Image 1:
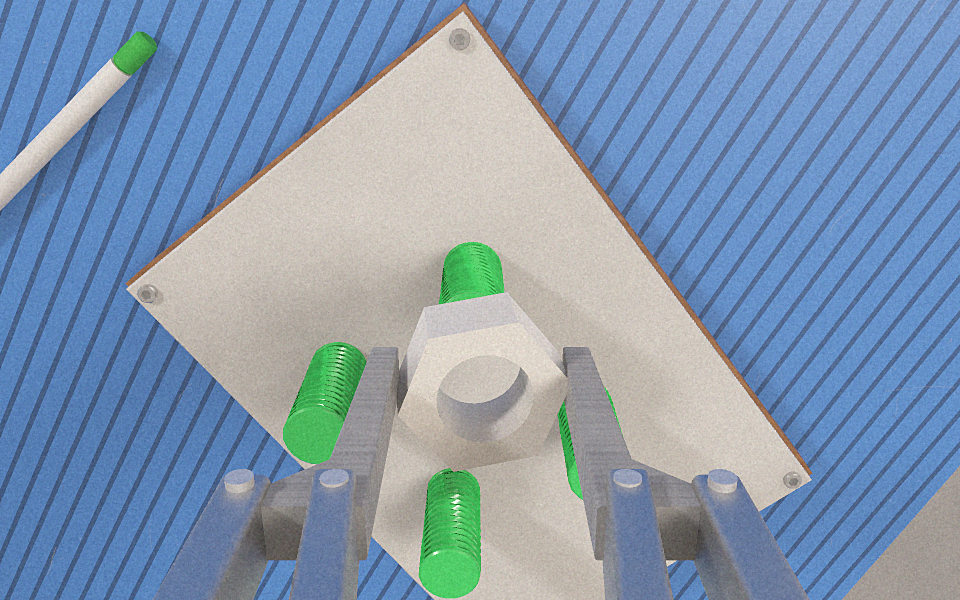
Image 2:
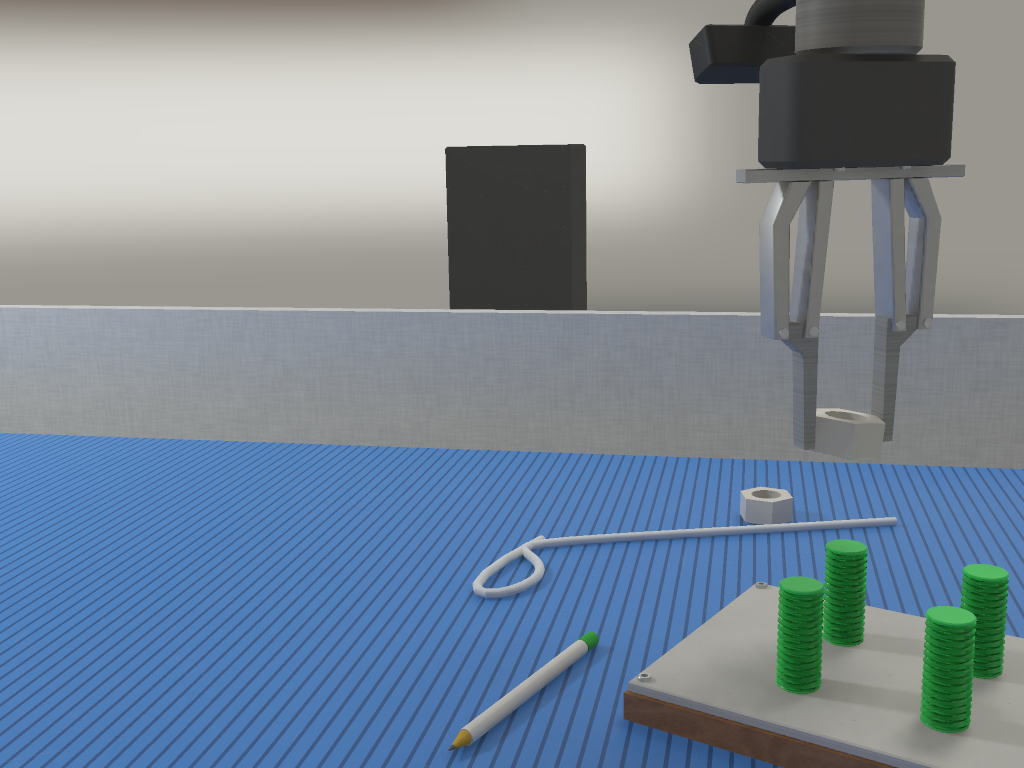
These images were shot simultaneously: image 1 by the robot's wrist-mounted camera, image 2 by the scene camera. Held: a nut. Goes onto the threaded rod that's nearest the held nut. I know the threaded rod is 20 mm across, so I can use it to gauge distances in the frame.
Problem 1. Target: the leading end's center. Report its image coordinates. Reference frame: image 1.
(476,363)
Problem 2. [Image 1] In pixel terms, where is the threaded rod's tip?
(471,325)
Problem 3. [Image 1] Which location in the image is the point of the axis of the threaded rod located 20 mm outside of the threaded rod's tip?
(470,356)
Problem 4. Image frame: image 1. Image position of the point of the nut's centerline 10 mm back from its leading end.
(481,383)
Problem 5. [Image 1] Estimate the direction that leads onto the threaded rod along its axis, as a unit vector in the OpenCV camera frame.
[0.00, -0.37, 0.93]
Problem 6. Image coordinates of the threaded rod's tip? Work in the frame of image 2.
(846,545)
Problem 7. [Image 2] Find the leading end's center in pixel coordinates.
(841,450)
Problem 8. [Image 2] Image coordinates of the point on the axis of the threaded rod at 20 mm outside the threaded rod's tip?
(848,505)
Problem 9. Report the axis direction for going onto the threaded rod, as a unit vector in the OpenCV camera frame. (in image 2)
[0.02, 0.98, 0.19]
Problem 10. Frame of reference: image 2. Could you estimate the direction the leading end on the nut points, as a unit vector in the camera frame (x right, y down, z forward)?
[-0.09, 0.98, 0.17]
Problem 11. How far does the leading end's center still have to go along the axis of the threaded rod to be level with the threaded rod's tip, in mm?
44.4 mm
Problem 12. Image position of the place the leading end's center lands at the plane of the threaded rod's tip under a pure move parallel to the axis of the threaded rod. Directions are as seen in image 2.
(838,539)
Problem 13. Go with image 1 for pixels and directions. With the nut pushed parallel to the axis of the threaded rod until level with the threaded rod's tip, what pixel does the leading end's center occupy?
(476,293)
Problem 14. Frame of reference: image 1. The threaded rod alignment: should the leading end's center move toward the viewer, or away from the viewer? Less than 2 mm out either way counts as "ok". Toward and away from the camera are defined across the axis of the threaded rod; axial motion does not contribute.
away
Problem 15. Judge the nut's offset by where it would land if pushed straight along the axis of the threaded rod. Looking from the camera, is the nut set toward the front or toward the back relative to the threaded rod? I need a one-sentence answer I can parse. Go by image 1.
It is set toward the front.
